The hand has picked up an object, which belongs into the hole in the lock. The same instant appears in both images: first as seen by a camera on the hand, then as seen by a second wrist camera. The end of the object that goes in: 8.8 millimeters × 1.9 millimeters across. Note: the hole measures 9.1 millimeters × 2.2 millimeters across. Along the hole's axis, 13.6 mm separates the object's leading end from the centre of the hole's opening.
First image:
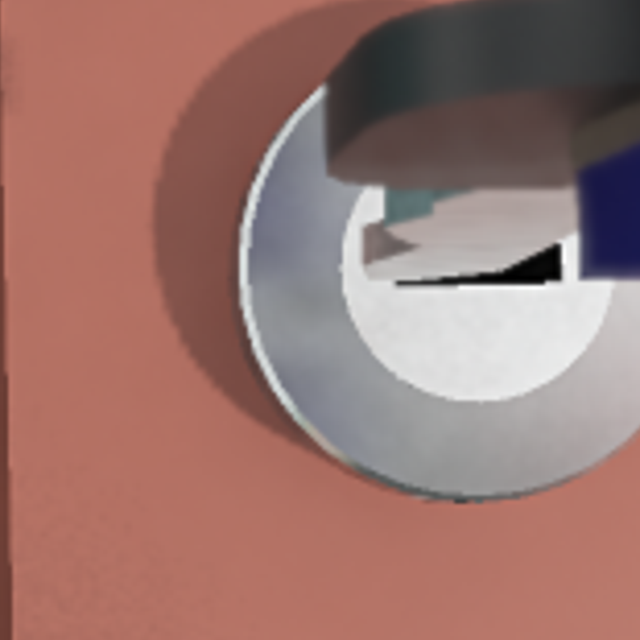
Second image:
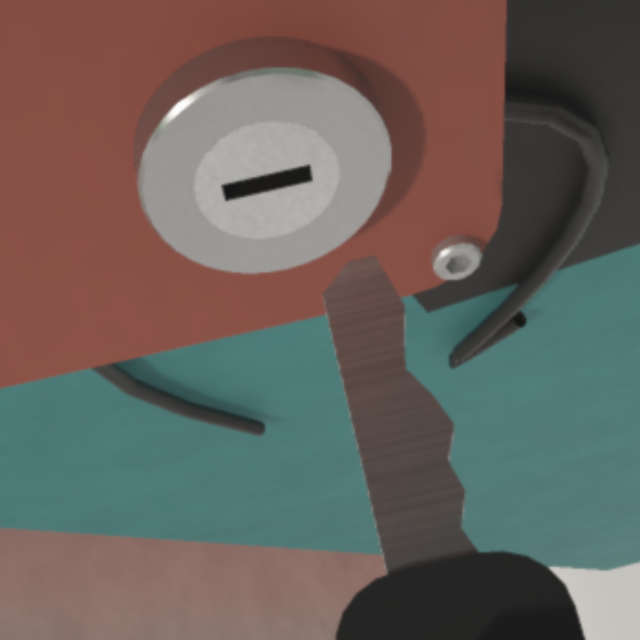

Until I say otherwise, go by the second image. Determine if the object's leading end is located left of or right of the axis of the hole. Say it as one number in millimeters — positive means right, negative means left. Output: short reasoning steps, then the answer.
Tip at x=362, y=264, hole at x=267, y=182
Gap along the axis ≈ 13.6 mm
Pushed straight in, it lands at x=336, y=160
Its miss has a component of 72.3 px right
Scale that way ≈ 10.0 px/mm
Offset = 72.3 / 10.0 = 7.2 mm
Final answer: 7.2
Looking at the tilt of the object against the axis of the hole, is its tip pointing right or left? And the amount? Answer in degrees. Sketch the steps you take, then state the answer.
Tip at x=362, y=264
30 mm back along its center line: x=430, y=537
If it were straight, that would be at x=429, y=531
The difference has a component of 0.2 px left
At about 11.63 px/mm, that's 0.2 / 11.63 = 0.0 mm
Its rear end leans asin(0.0 / 30) = 0° that way
Final answer: 0°
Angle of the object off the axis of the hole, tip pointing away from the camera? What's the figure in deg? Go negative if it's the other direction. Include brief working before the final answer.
If it were straight, the object would be seen about 48° from end-on
It's seen about 50° from end-on
Its rear end leans 50 - 48 = 2° away from the camera, so its tip points towards the camera
Final answer: -2
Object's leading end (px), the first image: x=395, y=261
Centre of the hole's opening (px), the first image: x=477, y=265
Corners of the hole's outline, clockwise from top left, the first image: x=393, y=246, x=561, y=242, x=562, y=283, x=393, y=287
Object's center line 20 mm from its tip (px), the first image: x=491, y=201
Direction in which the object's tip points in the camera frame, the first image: [0.01, 0.01, 1.00]
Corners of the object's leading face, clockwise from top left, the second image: x=348, y=261, x=375, y=255, x=376, y=268, x=349, y=274
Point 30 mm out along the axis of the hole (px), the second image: x=320, y=425
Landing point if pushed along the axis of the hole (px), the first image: x=345, y=283
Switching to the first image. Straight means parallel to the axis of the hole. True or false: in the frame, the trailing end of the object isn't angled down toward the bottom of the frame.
True
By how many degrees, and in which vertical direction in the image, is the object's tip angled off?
2° down
